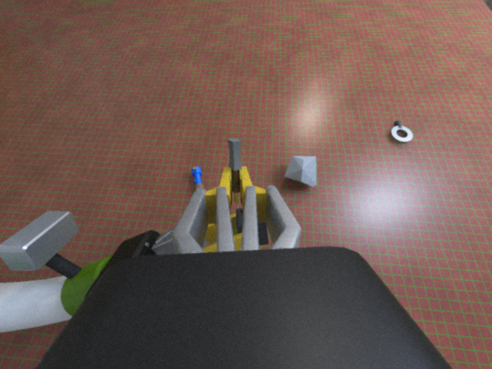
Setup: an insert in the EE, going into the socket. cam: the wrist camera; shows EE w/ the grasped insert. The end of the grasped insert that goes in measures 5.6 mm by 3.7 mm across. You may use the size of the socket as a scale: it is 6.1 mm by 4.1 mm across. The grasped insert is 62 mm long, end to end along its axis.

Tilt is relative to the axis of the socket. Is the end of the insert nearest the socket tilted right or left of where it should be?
left
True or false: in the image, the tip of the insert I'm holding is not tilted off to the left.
False
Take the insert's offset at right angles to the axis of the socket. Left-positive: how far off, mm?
4.1 mm
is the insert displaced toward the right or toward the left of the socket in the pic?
toward the left
